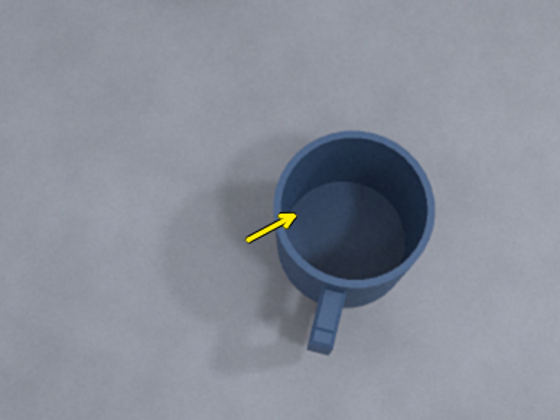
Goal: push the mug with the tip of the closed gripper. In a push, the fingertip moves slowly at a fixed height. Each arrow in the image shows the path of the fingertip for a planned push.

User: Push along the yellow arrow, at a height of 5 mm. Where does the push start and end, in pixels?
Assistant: From [248, 239] to [293, 215]

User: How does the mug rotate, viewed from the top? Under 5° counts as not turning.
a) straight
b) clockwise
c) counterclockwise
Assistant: b
